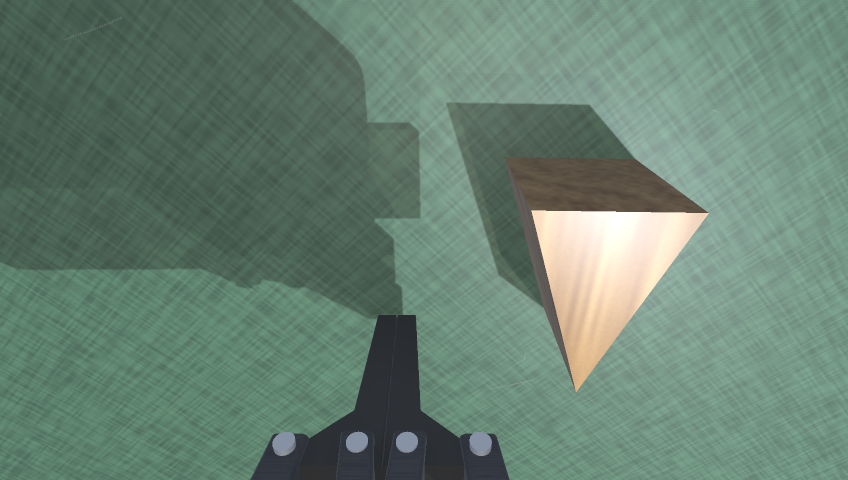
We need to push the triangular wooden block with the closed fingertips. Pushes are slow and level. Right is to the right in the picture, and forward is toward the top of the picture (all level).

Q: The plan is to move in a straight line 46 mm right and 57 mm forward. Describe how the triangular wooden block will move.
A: It slides, and turns clockwise by about 45° (seen from above).

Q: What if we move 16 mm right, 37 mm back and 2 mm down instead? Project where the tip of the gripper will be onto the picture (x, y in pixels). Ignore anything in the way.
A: (447, 410)
